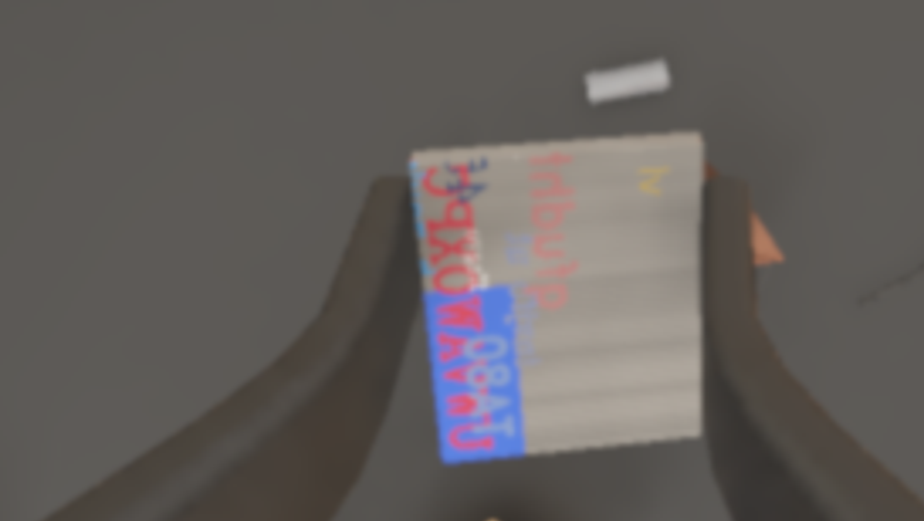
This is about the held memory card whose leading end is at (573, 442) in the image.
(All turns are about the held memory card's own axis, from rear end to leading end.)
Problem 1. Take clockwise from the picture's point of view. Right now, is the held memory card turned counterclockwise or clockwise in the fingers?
Counterclockwise
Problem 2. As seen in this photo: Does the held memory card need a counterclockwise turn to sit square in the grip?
No
